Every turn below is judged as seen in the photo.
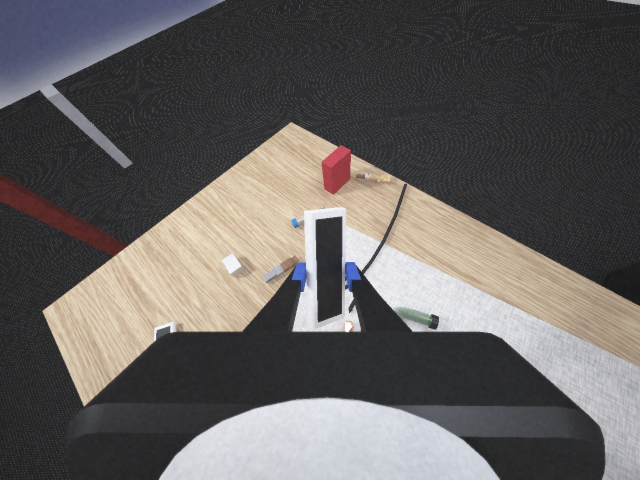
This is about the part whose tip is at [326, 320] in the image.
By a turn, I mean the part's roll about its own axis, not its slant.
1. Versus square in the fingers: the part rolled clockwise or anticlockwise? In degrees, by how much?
31 degrees anticlockwise
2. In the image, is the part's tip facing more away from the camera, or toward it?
away
